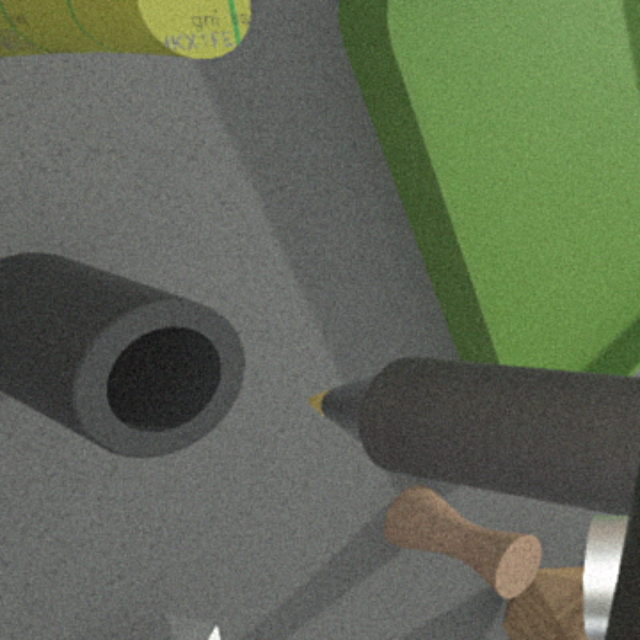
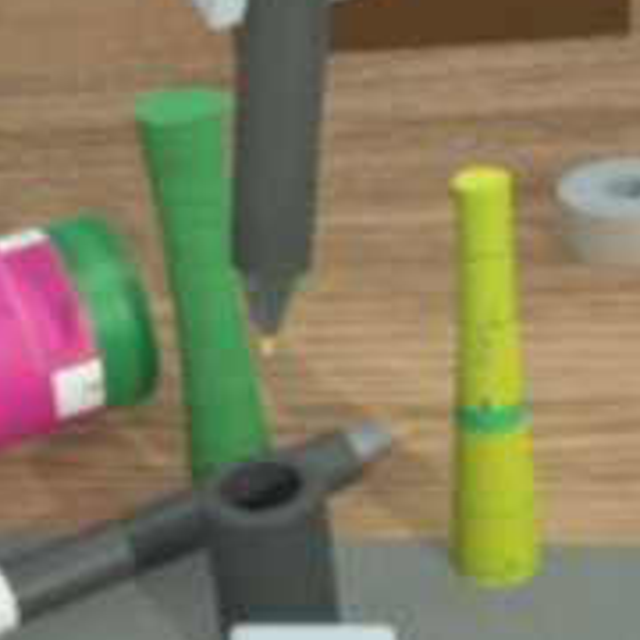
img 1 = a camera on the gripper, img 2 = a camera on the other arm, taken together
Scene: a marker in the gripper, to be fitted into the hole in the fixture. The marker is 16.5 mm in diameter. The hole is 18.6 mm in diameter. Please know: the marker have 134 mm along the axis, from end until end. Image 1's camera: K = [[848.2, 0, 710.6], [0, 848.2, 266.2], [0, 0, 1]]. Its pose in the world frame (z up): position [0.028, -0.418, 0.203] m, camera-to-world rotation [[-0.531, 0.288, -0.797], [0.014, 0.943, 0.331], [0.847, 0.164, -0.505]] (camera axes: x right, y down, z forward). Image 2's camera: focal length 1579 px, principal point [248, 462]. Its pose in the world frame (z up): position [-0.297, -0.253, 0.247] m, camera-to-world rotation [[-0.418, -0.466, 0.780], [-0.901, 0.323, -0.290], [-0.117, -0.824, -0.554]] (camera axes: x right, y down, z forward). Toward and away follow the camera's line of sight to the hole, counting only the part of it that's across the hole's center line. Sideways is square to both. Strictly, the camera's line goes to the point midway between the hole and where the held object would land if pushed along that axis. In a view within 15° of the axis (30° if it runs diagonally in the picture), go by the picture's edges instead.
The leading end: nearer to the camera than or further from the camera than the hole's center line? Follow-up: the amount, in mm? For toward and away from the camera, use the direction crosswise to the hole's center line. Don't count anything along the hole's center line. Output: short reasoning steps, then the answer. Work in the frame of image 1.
Image 1: leading end at [313, 400], hole at [166, 379]
Image 2: leading end at [266, 354], hole at [261, 486]
Let g be the gap along the axis, d the offset away from image 1's camera, and s the offset downward in image 1
s ≈ -5.7 mm
In image 1 it looks 18.9 mm out along the axis: 0.51 g + 0.86 d + 0.03 s = 18.9
In image 2 it looks 26.4 mm out along the axis: 0.82 g - 0.52 d + 0.23 s = 26.4
Solving: g = 34.8 mm, d = 1.6 mm
Final answer: 1.6 mm further

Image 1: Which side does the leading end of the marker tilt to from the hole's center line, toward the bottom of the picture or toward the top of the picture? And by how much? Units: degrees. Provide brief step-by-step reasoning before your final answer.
Leading end at [313, 400]
50 mm back along its center line: [565, 436]
If it were straight, that would be at [555, 497]
The difference has a component of 59.7 px toward the top of the picture
At about 8.23 px/mm, that's 59.7 / 8.23 = 7.3 mm
Its rear end leans asin(7.3 / 50) = 8° that way, so its leading end points toward the bottom of the picture
Final answer: 8° down
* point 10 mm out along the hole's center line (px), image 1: [198, 393]
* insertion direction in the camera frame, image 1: [-0.85, -0.16, 0.50]
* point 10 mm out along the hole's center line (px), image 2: [256, 448]
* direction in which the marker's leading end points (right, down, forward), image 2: [-0.04, 0.83, 0.56]
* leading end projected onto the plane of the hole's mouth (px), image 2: [283, 493]
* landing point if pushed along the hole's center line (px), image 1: [193, 352]
